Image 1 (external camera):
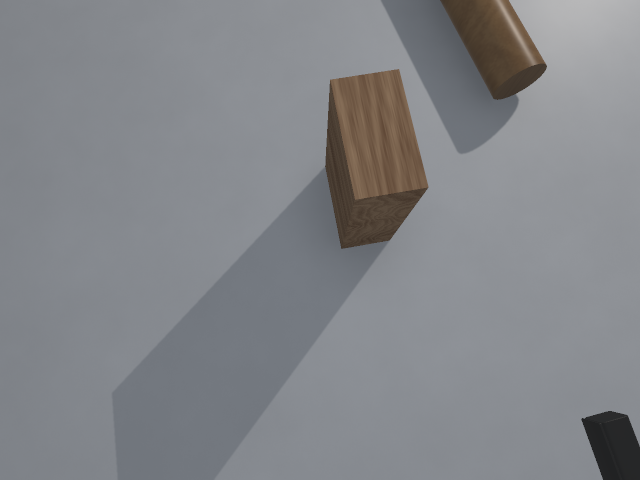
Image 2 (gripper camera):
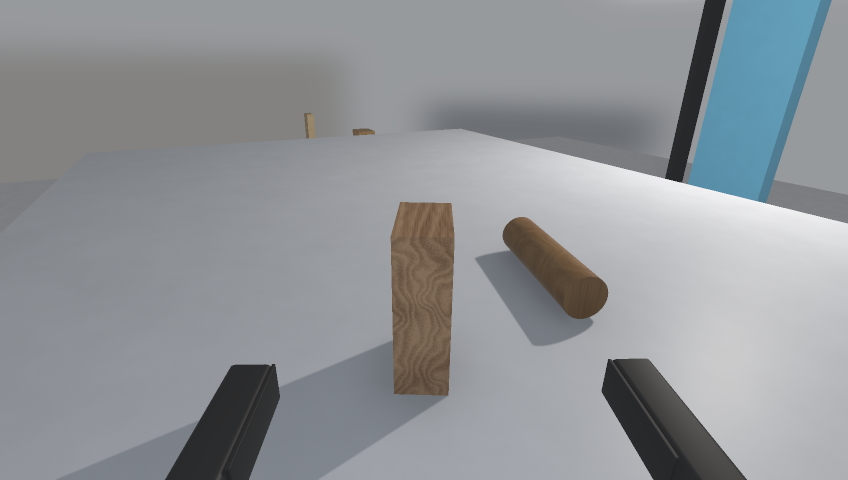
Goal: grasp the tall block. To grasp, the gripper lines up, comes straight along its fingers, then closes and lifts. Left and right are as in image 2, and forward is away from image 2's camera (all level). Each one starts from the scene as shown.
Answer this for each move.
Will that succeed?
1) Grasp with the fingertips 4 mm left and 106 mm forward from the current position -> No.
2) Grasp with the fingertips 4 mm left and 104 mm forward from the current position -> No.
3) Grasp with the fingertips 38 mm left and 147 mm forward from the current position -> No.
